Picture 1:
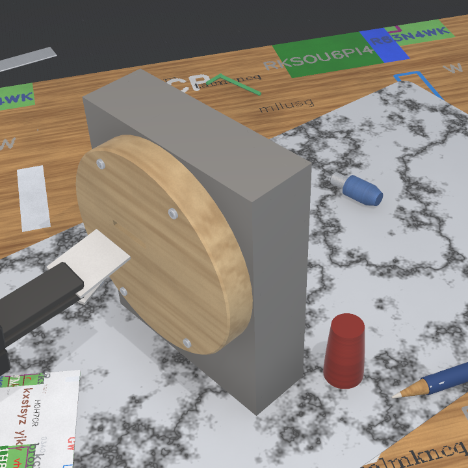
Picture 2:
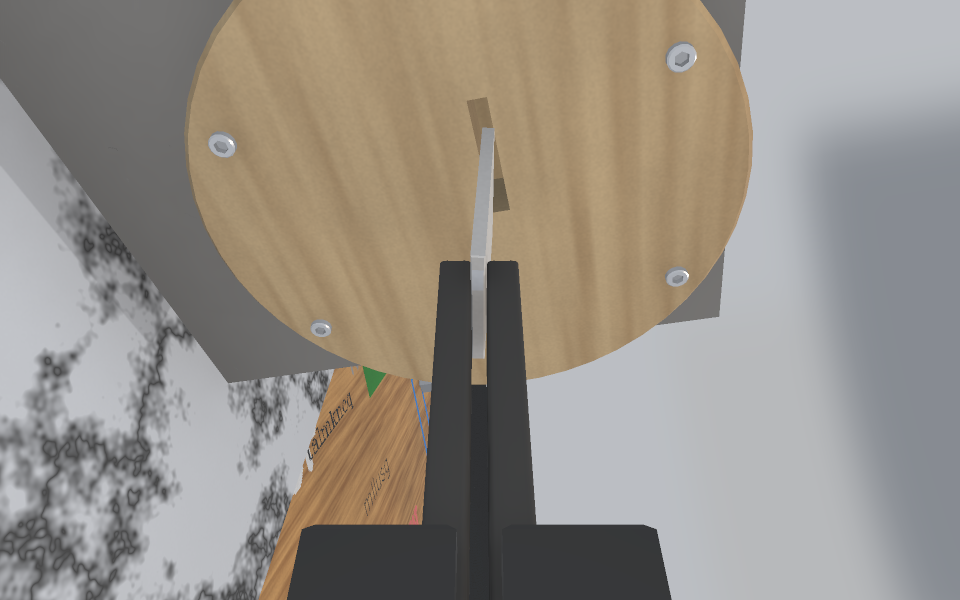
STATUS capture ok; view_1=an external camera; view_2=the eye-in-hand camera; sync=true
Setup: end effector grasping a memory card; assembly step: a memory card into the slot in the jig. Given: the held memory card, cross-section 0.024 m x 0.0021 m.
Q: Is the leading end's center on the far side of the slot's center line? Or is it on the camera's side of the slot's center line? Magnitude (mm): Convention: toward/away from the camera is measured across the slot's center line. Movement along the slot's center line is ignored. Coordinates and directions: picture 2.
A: camera's side, 1 mm
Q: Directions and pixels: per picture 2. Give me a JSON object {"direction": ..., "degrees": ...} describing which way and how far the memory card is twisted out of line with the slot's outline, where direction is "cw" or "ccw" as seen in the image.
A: {"direction": "cw", "degrees": 11}
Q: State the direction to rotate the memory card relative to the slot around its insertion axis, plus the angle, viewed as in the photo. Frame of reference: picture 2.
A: counterclockwise, 11°
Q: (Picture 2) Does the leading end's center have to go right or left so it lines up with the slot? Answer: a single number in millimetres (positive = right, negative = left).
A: 0
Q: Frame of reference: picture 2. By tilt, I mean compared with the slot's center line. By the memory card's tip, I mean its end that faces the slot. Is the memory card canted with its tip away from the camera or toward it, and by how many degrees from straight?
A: Tip toward the camera, 5°
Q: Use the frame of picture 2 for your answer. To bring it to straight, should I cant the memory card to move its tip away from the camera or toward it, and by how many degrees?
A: Tip away from the camera, 5°
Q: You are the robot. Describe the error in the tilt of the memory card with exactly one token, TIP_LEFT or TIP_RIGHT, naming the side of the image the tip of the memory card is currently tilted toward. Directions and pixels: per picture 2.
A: TIP_RIGHT
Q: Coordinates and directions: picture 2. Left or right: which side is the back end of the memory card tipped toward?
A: Left
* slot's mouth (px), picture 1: (129, 234)
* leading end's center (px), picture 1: (113, 243)
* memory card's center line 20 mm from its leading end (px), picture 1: (82, 267)
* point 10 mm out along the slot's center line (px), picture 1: (113, 244)
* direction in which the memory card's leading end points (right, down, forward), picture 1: [0.66, -0.56, 0.49]
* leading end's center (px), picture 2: (487, 182)
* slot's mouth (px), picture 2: (489, 159)
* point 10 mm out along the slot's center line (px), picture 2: (490, 187)
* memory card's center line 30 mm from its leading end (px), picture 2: (478, 302)
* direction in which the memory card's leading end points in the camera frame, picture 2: [0.06, -0.75, 0.66]
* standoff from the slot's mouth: 9 mm
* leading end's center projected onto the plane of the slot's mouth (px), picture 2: (487, 156)
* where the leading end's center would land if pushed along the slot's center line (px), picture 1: (128, 234)
